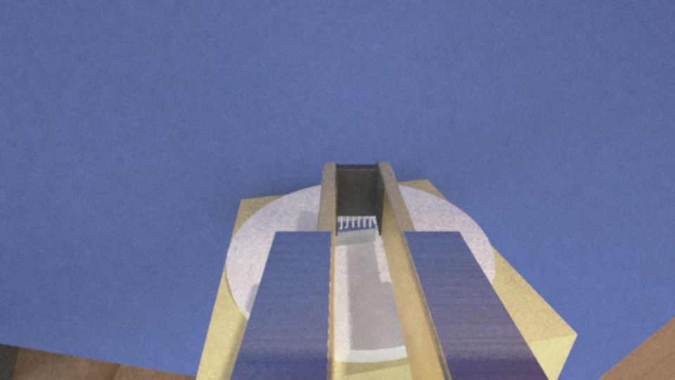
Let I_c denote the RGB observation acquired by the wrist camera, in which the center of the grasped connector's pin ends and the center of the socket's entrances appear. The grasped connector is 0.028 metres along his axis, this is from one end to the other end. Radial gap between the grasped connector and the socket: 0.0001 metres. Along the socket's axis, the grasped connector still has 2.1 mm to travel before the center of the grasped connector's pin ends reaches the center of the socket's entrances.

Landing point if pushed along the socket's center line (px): (355, 229)
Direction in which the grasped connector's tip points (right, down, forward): [0.00, 0.89, 0.45]
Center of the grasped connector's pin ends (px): (355, 225)
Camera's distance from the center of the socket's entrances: 14.6 cm
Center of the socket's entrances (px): (354, 225)

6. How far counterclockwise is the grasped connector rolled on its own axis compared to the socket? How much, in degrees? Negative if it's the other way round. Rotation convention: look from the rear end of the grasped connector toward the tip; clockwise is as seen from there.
-9

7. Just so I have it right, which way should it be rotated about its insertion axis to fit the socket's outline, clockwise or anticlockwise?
Anticlockwise
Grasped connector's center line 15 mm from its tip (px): (356, 195)

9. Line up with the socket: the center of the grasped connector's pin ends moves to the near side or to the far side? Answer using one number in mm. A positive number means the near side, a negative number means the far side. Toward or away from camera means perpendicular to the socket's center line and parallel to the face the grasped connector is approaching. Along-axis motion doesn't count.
-3.1

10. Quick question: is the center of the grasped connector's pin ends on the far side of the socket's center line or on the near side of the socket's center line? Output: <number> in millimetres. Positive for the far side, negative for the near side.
-3.1

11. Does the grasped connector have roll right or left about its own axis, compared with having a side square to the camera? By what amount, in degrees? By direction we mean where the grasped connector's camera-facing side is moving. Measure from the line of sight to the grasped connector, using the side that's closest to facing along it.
4 degrees right

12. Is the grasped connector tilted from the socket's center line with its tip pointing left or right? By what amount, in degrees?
3 degrees left

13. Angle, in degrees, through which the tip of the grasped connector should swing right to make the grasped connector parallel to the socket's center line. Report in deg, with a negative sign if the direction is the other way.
3
